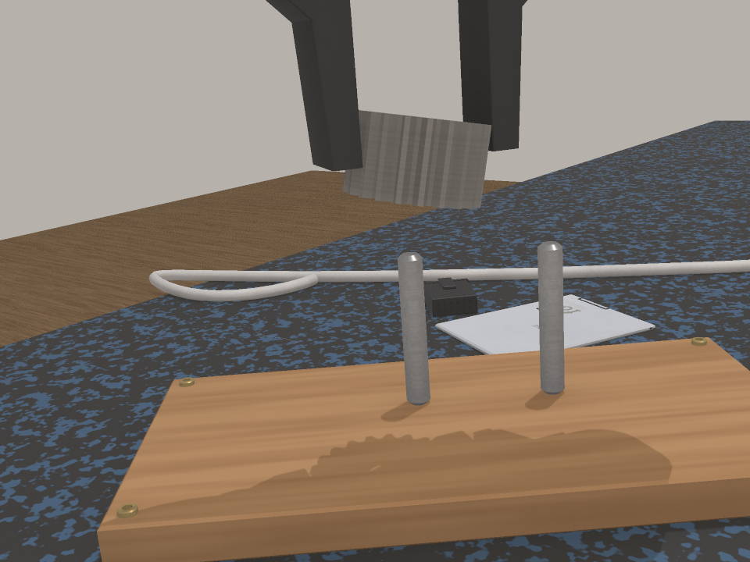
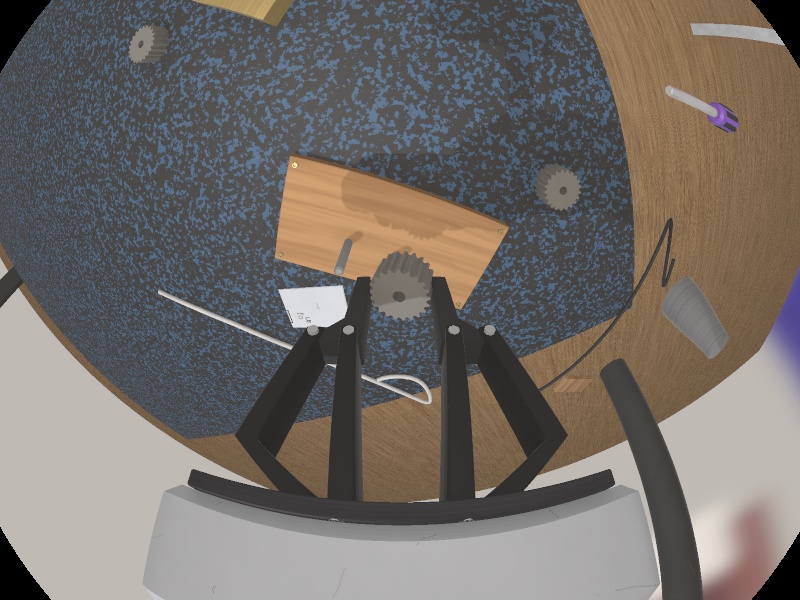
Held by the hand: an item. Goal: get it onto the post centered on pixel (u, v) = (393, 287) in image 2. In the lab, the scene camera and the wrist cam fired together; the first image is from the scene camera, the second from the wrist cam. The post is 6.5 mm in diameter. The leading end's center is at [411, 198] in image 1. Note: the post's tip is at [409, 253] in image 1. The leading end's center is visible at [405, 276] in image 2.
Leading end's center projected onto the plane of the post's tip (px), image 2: [405, 259]

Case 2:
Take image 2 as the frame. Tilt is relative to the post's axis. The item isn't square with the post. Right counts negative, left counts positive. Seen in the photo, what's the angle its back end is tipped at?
11°

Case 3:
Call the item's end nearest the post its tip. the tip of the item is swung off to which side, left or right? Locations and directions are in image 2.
right

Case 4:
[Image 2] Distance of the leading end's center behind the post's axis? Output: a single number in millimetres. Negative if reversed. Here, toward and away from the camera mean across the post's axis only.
-21.2

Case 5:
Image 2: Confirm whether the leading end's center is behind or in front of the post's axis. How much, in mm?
21.2 mm in front
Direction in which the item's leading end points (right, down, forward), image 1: [-0.11, 0.98, 0.19]

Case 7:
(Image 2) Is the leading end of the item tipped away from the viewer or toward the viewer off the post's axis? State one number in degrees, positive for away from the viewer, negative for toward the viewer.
-1

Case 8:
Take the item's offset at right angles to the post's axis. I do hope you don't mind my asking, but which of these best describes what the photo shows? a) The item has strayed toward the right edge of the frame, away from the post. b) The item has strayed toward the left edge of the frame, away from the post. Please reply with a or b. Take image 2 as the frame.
a
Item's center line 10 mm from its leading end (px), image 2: [402, 286]
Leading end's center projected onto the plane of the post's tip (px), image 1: [416, 275]
